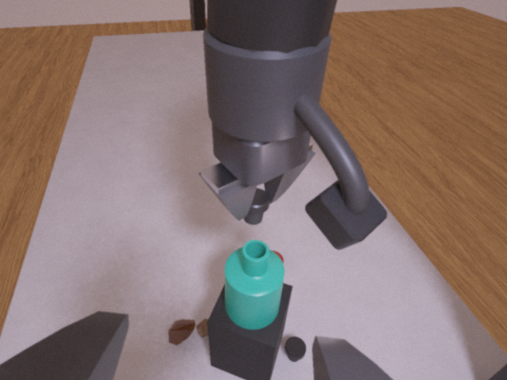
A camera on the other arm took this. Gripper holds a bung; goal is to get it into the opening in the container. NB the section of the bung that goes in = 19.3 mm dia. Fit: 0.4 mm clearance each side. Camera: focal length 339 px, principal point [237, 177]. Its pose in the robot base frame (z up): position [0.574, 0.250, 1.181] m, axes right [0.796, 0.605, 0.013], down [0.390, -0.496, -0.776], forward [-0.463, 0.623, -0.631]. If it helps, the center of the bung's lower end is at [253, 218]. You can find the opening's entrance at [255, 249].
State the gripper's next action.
Swing the bung's top 4° to the near side, pivoting on its lower end. Move the bung 4.7 mm right and 5.7 mm to the near side. Then guide it straight in.
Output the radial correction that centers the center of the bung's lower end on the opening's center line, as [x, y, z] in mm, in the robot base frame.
[7.0, -2.4, 0.0]
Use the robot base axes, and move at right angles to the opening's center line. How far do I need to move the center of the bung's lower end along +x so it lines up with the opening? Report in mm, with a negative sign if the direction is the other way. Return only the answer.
7.0
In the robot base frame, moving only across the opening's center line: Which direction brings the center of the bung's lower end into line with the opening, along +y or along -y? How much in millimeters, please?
2.4 mm -y
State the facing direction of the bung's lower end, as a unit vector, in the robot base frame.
[0.03, -0.06, -1.00]
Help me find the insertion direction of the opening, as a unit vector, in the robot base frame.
[0.00, 0.00, -1.00]
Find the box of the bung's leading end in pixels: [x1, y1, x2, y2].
[243, 212, 262, 224]
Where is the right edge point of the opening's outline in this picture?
[266, 250]
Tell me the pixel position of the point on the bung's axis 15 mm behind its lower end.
[253, 205]
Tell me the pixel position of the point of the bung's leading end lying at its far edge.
[253, 212]
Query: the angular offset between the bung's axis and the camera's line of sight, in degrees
48
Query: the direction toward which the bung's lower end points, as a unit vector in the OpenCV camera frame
[-0.03, 0.82, 0.58]
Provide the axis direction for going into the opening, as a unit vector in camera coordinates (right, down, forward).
[-0.01, 0.78, 0.63]
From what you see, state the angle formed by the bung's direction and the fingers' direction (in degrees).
7
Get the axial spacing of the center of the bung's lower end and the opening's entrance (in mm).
36.7
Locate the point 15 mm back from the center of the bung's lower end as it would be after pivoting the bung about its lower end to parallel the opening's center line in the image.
[253, 206]
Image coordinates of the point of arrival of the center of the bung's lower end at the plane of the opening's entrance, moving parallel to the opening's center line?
[251, 244]
